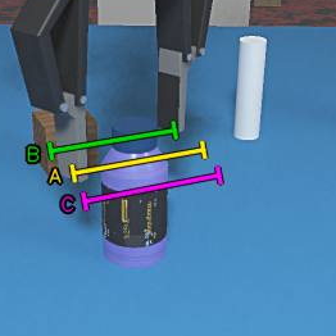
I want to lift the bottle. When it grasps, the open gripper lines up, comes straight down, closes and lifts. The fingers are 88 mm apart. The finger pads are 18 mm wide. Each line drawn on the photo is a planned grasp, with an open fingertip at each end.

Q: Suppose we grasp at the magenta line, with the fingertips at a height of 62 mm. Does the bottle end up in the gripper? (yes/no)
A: no
